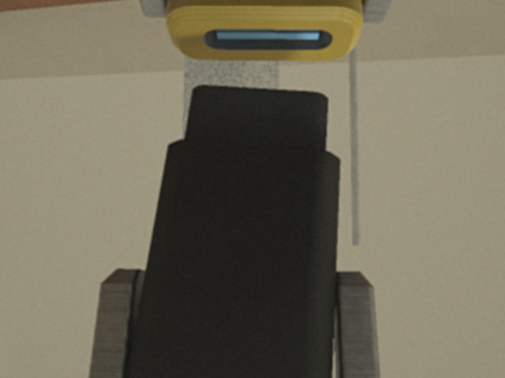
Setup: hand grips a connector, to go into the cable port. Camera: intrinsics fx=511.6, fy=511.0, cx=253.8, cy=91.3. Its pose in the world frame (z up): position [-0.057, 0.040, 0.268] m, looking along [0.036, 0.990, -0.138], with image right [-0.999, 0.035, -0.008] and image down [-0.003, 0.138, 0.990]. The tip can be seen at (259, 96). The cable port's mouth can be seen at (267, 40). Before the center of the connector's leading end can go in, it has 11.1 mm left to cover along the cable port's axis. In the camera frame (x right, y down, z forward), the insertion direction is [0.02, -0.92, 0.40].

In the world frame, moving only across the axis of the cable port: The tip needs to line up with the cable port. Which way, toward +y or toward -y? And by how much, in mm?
+y, 1.7 mm
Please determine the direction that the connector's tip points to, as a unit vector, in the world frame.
[-0.09, 0.27, -0.96]
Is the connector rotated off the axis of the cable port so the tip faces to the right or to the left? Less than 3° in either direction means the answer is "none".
right
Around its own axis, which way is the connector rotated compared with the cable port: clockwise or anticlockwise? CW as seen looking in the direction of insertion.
anticlockwise
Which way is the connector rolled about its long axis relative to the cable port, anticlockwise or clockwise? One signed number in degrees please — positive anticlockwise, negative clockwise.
+3.8
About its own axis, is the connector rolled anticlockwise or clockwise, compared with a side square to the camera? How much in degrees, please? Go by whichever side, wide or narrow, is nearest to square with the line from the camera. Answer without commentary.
anticlockwise, 6.7°
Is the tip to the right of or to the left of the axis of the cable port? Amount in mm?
left, 1.2 mm
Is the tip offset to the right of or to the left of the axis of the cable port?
left
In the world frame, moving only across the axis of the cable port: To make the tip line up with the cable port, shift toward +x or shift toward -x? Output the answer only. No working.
-x
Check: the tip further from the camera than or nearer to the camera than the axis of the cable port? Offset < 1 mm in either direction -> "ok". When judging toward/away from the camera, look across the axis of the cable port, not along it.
nearer
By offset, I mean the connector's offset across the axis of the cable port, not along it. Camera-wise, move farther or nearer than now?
Farther
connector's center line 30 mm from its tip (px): (237, 299)
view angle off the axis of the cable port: 60.7°
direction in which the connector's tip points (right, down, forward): [0.10, -0.91, 0.40]
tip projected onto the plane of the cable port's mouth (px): (260, 35)
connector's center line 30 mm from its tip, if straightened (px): (257, 300)
